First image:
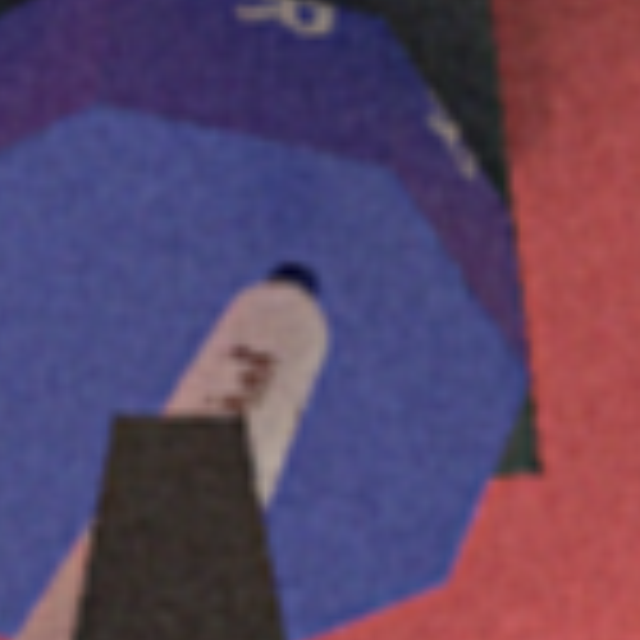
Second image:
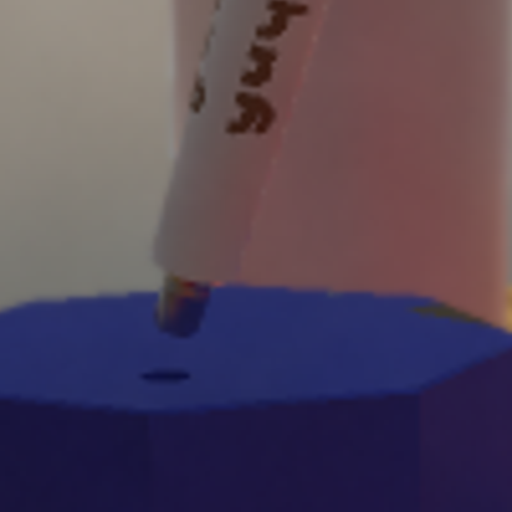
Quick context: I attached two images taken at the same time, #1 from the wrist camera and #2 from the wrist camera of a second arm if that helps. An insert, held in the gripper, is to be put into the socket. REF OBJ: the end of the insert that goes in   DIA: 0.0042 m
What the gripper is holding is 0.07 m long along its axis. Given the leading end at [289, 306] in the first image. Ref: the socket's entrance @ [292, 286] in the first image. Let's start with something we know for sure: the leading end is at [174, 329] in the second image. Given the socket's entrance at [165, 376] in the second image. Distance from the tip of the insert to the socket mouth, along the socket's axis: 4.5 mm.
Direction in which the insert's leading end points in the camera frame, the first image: [0.21, -0.23, 0.95]
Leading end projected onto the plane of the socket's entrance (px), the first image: [289, 271]
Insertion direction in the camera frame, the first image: [0.04, -0.51, 0.86]
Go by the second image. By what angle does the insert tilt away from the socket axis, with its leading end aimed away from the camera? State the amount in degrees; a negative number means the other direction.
10
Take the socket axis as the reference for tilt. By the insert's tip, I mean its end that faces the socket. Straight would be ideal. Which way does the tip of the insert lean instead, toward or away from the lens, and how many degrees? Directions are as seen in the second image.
Away from the lens, 10°
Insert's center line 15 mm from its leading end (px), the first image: [253, 377]
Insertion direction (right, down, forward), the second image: [0.07, 0.97, 0.22]
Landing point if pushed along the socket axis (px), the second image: [175, 378]
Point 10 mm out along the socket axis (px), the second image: [162, 265]
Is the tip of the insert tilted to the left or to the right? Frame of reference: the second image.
The tip is tilted to the left.
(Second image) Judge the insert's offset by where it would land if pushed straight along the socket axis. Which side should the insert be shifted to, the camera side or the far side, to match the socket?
The far side, 1.2 mm.
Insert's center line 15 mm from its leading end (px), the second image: [222, 169]
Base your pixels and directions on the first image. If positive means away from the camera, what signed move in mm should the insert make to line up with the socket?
+1.4 mm
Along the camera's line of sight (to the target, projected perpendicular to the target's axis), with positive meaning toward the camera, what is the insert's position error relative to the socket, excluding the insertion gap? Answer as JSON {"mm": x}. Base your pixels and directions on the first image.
{"mm": 1.4}
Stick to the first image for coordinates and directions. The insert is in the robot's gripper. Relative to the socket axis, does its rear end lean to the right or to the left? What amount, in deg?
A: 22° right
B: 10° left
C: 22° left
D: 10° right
B
